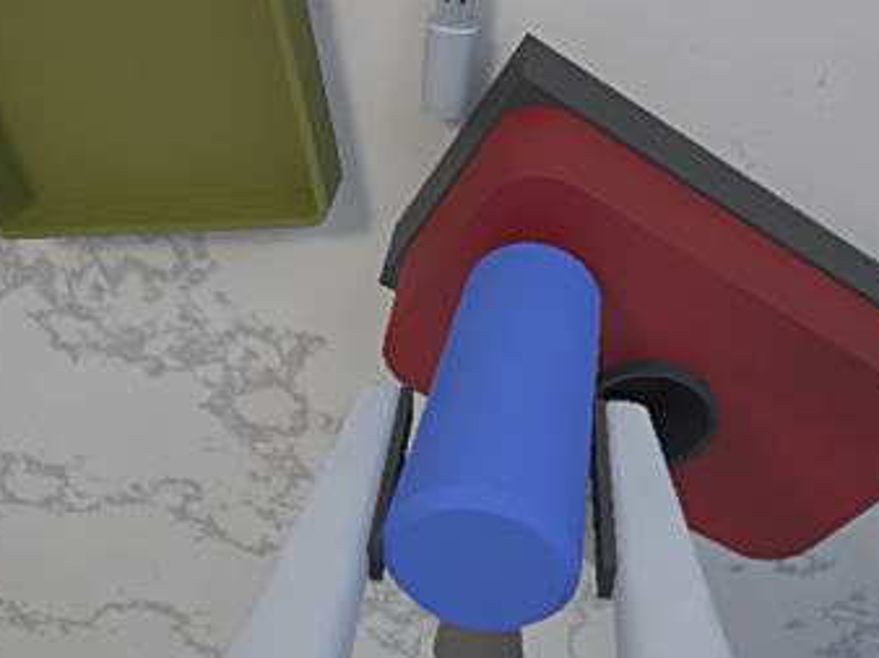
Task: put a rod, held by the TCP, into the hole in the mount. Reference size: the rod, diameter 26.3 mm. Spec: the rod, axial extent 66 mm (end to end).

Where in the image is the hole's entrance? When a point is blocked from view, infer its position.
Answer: (646, 425)

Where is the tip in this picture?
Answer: (532, 298)

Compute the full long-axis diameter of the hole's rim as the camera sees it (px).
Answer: 124

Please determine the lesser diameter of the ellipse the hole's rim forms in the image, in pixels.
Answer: 88

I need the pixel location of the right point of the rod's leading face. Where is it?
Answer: (590, 298)

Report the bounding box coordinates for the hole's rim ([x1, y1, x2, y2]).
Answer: [584, 379, 708, 467]

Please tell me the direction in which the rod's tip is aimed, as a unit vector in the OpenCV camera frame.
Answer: [0.16, -0.50, 0.85]

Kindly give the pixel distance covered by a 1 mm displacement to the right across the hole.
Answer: 4.7

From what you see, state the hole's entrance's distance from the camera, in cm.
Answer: 19.1 cm

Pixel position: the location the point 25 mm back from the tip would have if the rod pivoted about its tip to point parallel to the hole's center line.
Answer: (529, 386)

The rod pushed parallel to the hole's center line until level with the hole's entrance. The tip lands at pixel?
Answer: (533, 291)

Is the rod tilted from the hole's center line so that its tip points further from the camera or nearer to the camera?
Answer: further

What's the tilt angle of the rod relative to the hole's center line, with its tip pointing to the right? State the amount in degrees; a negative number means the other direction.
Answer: 4

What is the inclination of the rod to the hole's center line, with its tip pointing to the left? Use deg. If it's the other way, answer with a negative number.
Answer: -4

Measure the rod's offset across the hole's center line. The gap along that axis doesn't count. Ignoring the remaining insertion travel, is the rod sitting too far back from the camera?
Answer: No.

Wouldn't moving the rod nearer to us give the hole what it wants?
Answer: No

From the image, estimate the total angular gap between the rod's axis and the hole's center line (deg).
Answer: 7
